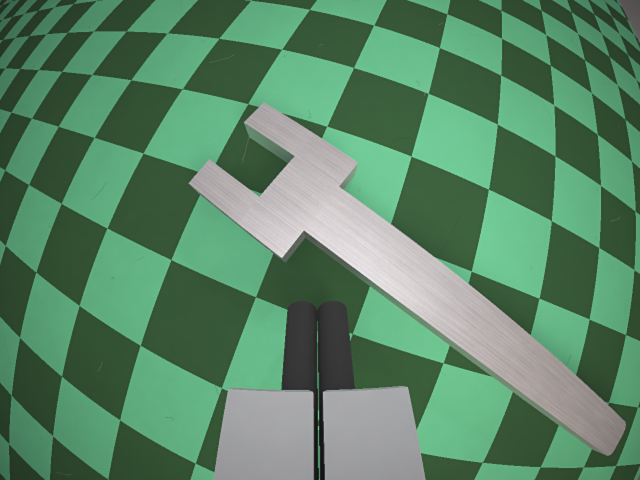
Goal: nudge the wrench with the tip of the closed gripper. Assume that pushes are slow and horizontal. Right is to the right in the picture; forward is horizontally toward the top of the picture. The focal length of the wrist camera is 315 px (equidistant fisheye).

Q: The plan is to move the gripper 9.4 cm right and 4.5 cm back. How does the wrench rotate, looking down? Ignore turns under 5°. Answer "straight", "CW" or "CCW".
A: straight
